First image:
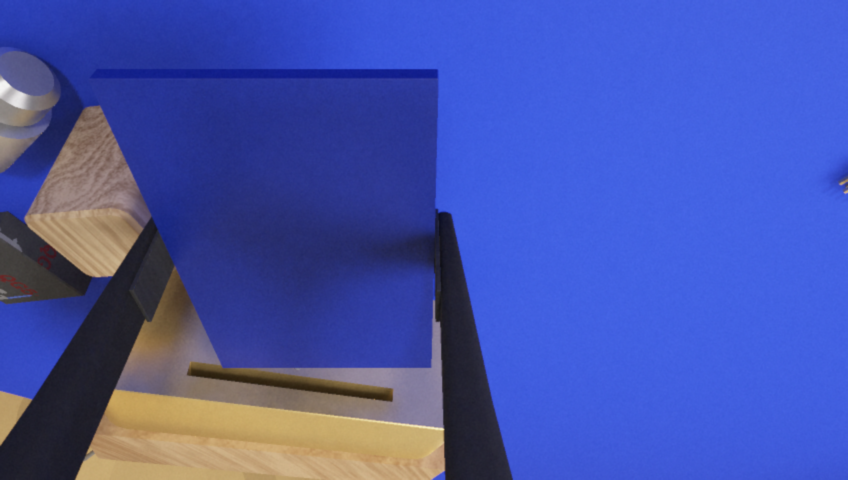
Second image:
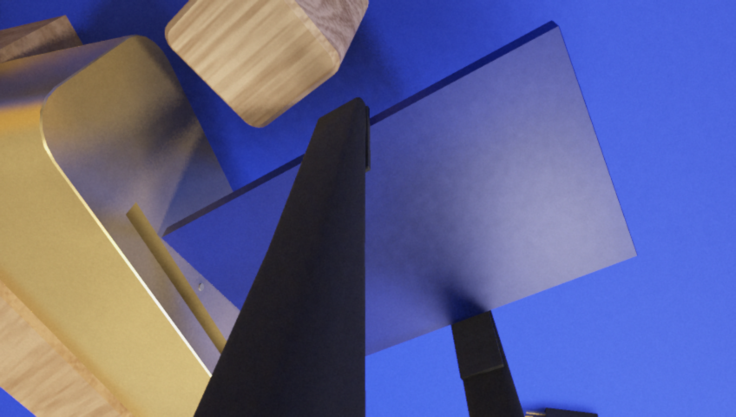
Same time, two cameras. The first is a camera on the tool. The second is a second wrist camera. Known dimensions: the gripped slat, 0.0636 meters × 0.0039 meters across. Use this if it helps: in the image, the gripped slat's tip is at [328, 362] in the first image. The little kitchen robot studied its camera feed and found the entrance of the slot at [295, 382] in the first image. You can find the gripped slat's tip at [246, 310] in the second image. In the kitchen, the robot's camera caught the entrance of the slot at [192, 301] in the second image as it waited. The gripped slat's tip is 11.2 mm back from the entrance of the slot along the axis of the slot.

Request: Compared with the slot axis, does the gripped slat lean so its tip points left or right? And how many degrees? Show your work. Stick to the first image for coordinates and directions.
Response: Tip at [328, 362]
50 mm back along its center line: [303, 251]
If it were straight, that would be at [363, 284]
The difference has a component of 68.3 px left
At about 4.19 px/mm, that's 68.3 / 4.19 = 16.3 mm
Its back end leans asin(16.3 / 50) = 19° that way, so its tip points right
=> 19° right
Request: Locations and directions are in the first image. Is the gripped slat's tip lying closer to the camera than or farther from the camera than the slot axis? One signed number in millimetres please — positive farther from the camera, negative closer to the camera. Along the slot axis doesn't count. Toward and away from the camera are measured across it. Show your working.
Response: The first image: tip at [328, 362], slot at [295, 382]
The second image: tip at [246, 310], slot at [192, 301]
Let g be the gap along the axis, d the offset away from the first image's camera, and s the offset to the right in the first image
s ≈ 7.3 mm
In the first image it looks 8.3 mm out along the axis: 0.35 g + 0.94 d - 0.05 s = 8.3
In the second image it looks 14.0 mm out along the axis: 0.82 g + 0.47 d + 0.33 s = 14.0
Solving: g = 11.3 mm, d = 5.0 mm
=> 5.0
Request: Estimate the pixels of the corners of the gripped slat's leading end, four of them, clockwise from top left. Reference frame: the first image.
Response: [226, 357], [431, 357], [431, 368], [222, 368]
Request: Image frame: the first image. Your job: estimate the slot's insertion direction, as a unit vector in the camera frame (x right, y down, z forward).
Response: [-0.30, 0.54, 0.79]
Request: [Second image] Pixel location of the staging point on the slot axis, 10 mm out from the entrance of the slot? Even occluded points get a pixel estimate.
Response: [226, 300]
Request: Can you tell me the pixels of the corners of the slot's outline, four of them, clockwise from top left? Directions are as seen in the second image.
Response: [136, 201], [241, 364], [236, 377], [125, 214]
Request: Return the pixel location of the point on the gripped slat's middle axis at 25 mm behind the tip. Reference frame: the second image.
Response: [321, 277]
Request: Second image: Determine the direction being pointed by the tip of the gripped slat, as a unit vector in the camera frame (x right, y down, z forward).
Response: [-0.86, 0.41, 0.30]
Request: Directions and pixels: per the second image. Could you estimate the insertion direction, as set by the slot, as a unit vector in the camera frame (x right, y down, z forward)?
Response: [-0.96, 0.08, 0.26]
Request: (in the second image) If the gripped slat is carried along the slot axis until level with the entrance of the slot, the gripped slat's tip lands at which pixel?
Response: [210, 311]
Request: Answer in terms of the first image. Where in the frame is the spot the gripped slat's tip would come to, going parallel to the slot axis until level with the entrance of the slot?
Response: [322, 375]
